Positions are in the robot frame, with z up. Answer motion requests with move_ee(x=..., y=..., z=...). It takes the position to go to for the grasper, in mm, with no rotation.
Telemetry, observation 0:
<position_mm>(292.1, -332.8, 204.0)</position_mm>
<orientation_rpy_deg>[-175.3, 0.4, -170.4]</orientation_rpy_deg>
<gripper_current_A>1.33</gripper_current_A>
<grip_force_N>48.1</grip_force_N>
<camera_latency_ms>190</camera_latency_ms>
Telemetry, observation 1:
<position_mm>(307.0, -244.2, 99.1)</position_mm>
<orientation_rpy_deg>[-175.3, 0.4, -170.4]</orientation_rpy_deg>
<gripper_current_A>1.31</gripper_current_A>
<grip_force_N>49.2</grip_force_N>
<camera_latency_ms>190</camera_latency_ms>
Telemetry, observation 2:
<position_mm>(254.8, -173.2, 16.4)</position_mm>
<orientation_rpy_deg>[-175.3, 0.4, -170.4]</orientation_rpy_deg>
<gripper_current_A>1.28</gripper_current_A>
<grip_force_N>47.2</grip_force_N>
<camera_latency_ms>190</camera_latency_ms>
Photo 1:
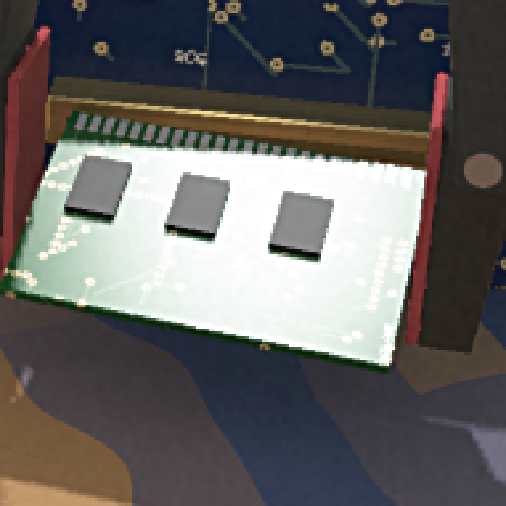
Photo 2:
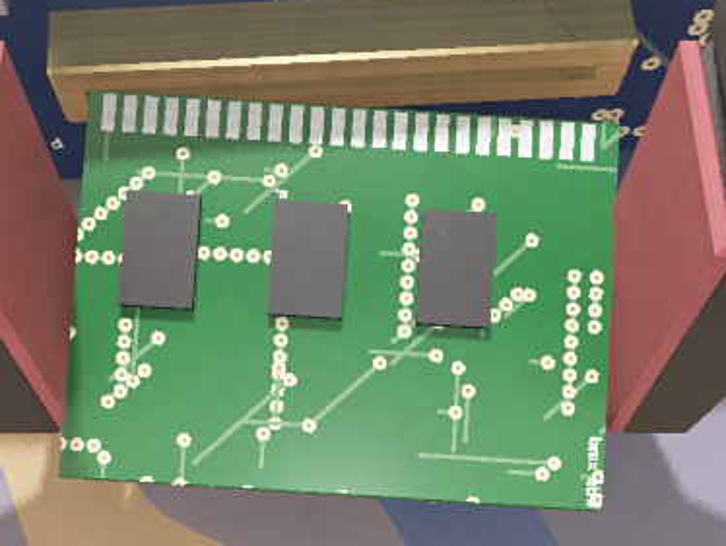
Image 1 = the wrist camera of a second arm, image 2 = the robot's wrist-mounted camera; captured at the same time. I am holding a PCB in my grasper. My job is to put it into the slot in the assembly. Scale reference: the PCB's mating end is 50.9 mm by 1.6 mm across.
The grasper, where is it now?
(254.8, -173.2, 16.4)
